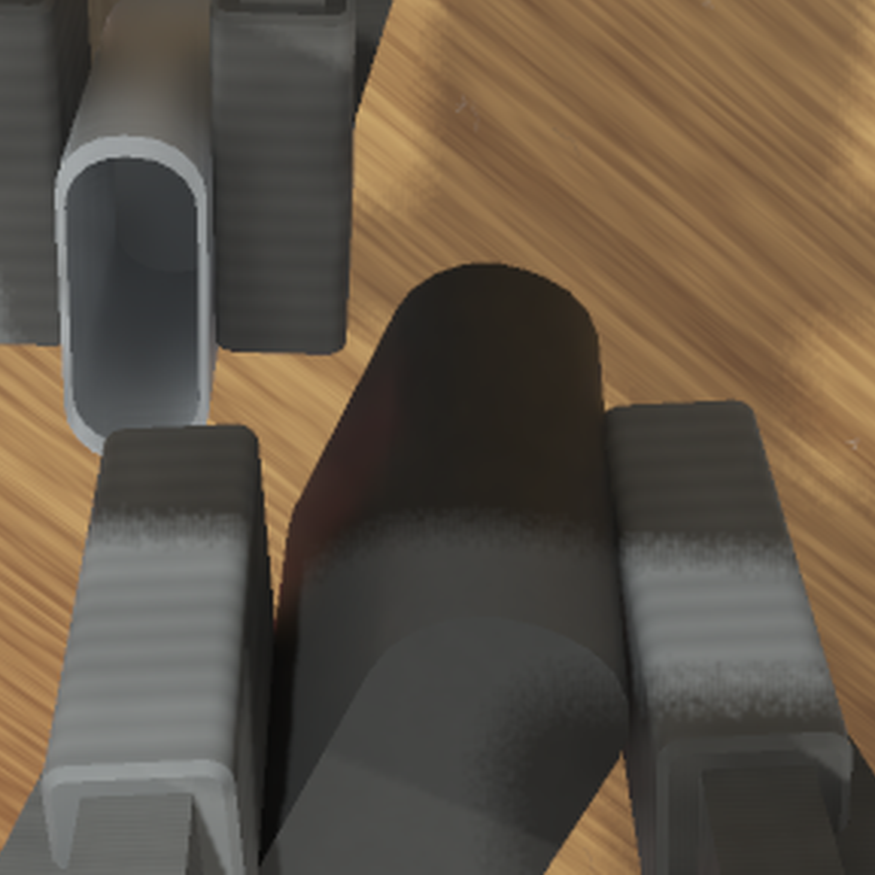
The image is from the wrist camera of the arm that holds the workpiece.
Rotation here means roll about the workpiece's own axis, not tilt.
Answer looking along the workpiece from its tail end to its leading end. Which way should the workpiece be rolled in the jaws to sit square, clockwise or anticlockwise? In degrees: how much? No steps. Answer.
Anticlockwise, 26 deg
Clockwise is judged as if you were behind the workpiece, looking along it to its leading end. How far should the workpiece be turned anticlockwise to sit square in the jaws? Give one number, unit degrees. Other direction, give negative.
26
